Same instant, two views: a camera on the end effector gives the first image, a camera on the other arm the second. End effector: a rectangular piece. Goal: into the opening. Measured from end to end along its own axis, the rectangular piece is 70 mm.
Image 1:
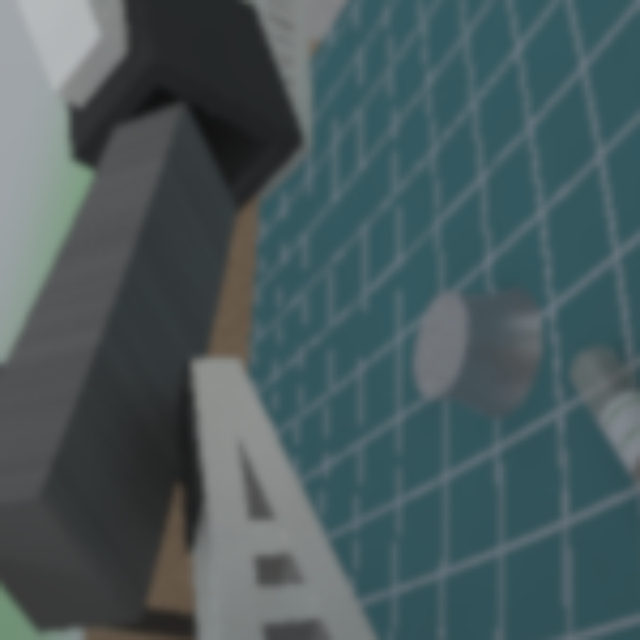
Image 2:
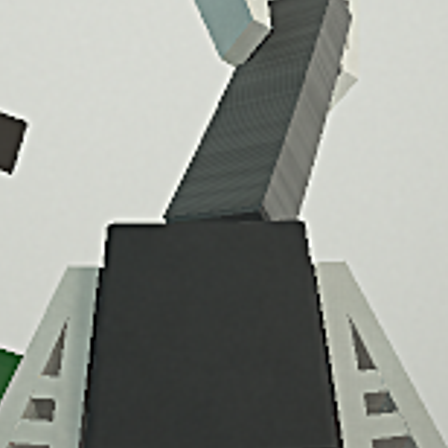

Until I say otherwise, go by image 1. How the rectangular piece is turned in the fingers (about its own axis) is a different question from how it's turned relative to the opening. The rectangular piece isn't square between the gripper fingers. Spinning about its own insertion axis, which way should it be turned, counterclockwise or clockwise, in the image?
clockwise
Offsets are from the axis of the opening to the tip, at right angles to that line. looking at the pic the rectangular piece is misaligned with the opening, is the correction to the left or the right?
to the right
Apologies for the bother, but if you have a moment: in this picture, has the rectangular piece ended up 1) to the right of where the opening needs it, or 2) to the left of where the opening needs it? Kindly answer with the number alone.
2
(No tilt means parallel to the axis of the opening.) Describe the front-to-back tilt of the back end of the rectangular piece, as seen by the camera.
Leaning toward the camera
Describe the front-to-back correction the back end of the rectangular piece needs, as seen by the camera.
Leaning away from the camera
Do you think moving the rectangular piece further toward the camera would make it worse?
Yes
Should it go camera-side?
No.
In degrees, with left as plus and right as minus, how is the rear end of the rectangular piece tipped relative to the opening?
+14°
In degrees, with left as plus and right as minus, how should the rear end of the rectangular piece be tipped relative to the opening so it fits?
-14°
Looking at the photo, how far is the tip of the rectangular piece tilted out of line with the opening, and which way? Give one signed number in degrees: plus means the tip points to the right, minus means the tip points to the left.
14°
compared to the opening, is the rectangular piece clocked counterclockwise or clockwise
clockwise
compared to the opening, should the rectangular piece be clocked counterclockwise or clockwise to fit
counterclockwise
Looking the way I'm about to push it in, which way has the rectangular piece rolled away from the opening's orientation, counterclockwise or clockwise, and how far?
Clockwise, 28°.
